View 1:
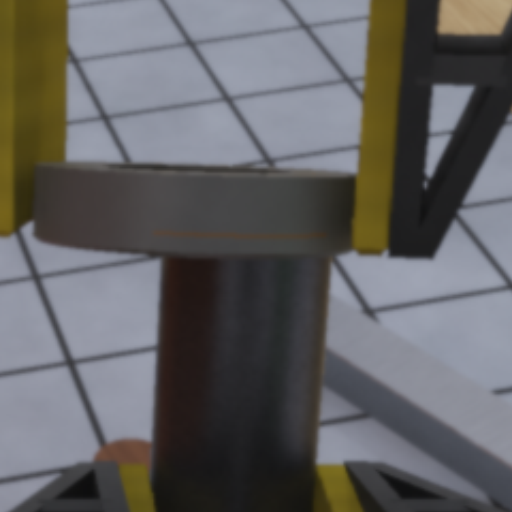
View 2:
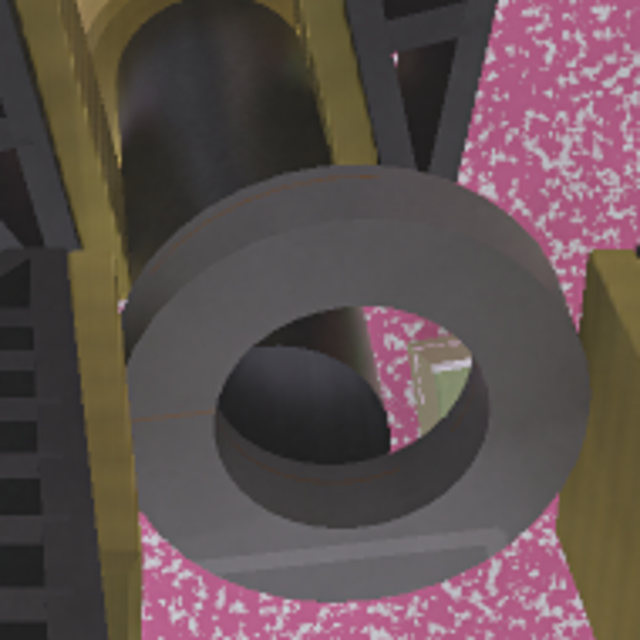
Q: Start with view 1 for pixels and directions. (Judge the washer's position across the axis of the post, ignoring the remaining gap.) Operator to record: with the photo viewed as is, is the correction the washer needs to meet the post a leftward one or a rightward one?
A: Rightward
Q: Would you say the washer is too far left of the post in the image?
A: Yes
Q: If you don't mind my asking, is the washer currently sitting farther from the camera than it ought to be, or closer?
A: closer
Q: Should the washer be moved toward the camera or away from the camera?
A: away from the camera
